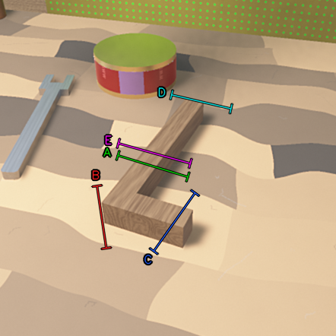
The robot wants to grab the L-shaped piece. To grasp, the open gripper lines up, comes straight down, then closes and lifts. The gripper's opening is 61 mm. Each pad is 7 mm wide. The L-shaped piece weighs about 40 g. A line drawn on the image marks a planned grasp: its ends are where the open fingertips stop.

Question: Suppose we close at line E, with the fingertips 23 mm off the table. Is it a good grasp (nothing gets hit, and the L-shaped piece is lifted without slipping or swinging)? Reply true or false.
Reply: false
